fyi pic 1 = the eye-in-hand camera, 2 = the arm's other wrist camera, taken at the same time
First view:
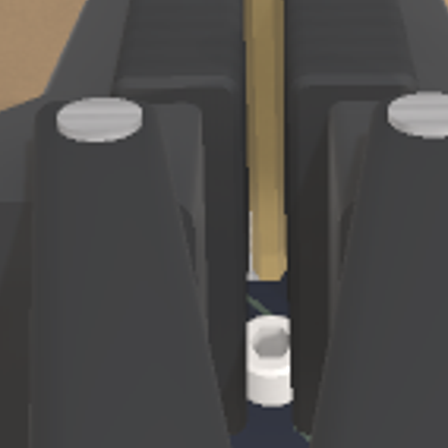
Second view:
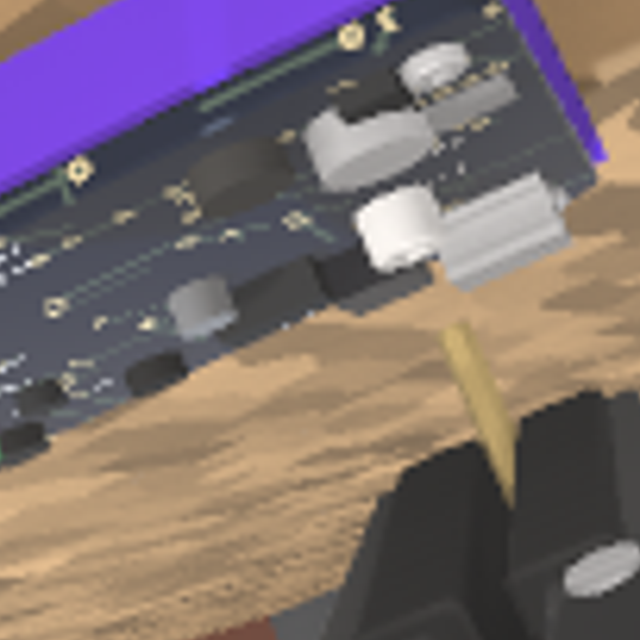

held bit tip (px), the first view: (269, 269)
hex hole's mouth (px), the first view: (271, 342)
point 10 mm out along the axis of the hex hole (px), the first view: (270, 268)
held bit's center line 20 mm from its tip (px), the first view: (265, 109)
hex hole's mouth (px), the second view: (413, 254)
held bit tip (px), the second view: (451, 327)
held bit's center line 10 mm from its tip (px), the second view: (499, 439)
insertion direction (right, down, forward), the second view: [-0.39, -0.92, 0.08]
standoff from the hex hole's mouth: 6 mm
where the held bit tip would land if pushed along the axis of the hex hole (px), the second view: (423, 259)
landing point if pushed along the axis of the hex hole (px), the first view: (270, 314)
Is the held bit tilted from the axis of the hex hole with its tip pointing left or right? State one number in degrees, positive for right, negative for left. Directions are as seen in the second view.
0
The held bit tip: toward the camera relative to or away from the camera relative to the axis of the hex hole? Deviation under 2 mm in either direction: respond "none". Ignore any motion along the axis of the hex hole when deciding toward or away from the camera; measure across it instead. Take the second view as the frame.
away
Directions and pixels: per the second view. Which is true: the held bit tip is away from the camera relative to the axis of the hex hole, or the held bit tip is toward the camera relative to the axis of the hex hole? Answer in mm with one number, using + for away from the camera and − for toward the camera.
3
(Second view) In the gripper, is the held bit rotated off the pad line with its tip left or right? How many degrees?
1° left
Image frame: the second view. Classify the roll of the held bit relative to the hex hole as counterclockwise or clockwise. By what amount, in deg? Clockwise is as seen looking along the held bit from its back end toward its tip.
1° counterclockwise
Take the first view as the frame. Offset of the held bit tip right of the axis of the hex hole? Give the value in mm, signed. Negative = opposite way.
0
